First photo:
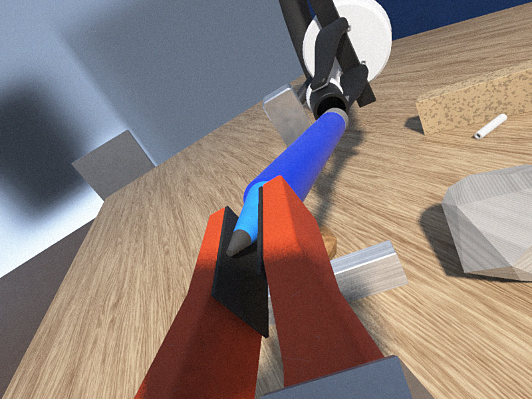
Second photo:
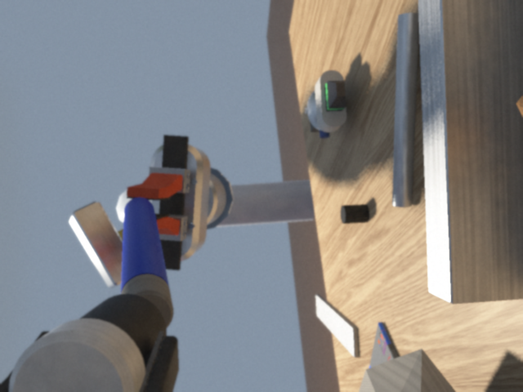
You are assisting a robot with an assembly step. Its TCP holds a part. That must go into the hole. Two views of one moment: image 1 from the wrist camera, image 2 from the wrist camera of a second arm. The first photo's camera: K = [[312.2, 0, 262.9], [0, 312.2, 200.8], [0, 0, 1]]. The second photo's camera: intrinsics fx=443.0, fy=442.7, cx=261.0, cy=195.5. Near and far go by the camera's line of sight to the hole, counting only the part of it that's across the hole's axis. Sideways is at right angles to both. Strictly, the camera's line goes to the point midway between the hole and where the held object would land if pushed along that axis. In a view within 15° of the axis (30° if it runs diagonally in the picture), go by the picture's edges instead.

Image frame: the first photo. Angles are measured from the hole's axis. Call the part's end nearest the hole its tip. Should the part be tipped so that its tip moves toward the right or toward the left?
Its tip should move toward the left.
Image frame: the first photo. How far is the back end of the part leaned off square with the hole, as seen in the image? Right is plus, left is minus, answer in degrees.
-13°
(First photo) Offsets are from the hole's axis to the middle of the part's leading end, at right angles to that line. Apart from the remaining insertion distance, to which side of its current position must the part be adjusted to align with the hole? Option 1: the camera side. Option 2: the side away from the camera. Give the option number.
1
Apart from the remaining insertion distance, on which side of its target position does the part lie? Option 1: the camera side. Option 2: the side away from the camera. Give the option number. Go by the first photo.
2
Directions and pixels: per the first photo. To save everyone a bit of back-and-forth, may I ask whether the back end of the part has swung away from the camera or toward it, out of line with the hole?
Toward
